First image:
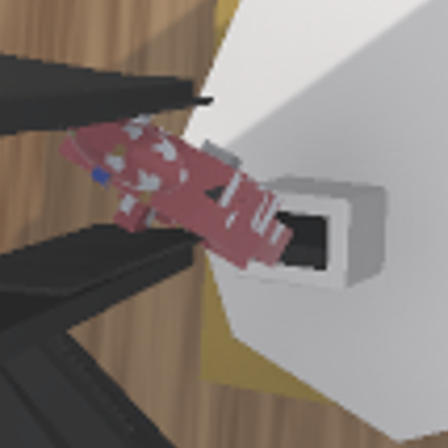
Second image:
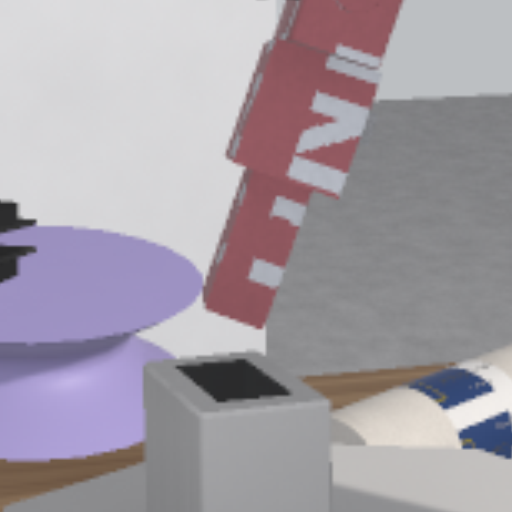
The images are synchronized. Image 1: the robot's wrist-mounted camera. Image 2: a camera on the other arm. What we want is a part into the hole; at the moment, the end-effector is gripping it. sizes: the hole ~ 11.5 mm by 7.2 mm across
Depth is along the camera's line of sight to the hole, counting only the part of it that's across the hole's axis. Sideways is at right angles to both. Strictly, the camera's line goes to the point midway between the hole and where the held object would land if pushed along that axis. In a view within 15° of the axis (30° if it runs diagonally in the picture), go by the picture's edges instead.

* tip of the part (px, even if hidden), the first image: (255, 234)
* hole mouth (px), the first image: (289, 239)
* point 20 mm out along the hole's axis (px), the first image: (231, 260)
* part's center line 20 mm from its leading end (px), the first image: (203, 200)
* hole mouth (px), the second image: (232, 379)
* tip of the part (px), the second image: (230, 311)
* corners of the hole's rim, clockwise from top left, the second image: (177, 366), (243, 359), (290, 393), (219, 401)
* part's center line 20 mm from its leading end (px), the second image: (296, 124)
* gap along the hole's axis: 6.0 mm
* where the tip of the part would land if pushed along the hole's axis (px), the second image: (231, 370)
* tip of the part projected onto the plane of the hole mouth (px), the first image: (272, 229)

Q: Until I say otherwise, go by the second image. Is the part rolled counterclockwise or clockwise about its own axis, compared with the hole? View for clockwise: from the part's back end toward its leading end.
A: clockwise

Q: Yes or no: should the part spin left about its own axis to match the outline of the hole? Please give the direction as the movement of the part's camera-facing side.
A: no

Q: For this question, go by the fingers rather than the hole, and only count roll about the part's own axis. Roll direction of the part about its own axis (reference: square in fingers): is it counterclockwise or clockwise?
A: clockwise

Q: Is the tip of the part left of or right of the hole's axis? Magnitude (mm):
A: 0.0 mm

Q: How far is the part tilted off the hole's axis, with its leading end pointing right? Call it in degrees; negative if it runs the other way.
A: -20

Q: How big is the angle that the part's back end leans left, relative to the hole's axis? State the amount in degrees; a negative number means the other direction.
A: -20

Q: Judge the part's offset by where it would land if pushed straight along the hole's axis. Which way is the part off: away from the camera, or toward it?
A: away

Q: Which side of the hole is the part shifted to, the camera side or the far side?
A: The far side, 3.1 mm.

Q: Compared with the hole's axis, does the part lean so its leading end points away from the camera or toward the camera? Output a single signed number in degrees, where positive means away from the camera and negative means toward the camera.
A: -7
